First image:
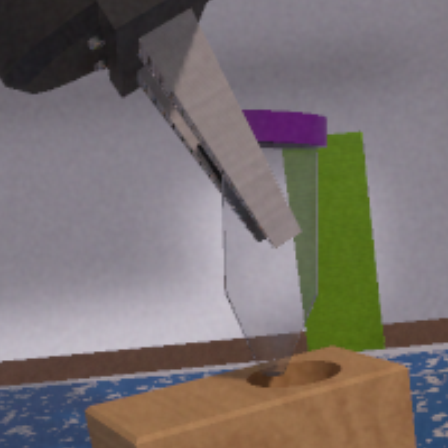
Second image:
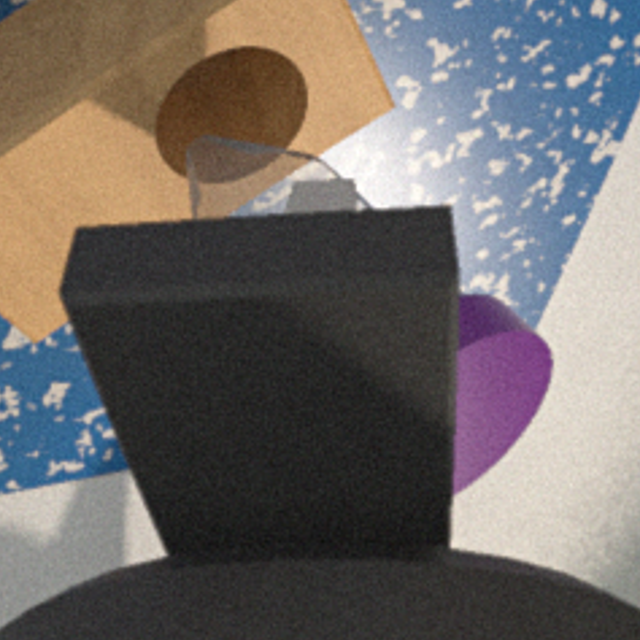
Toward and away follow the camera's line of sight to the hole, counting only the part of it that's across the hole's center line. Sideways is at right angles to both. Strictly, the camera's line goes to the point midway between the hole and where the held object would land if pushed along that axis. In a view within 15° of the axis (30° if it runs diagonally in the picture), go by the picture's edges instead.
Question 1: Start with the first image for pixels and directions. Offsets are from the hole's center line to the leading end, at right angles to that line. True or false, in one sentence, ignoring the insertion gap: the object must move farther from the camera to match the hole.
True, it must move farther from the camera.

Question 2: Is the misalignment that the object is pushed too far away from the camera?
No

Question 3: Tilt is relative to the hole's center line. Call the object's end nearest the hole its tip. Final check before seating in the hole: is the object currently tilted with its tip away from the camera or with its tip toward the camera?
It is tilted with its tip 3.5° toward the camera.

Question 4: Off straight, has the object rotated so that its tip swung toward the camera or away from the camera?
Toward the camera

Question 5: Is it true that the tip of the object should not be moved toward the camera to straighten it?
Yes

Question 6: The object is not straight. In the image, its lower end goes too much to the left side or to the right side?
left

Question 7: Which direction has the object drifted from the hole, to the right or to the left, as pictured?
It has drifted to the left.
